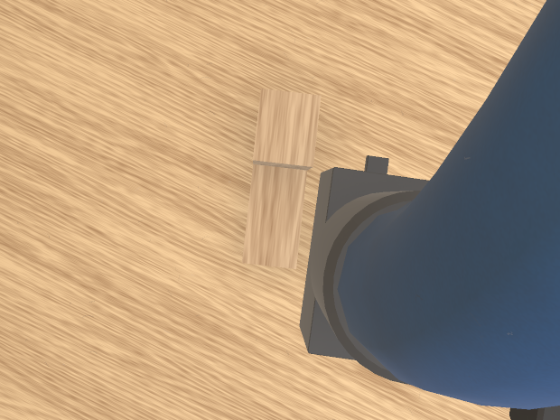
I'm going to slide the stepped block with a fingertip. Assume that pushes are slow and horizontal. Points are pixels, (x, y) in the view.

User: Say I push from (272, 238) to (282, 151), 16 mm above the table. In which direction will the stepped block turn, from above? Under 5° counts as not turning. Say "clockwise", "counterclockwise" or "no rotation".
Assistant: no rotation
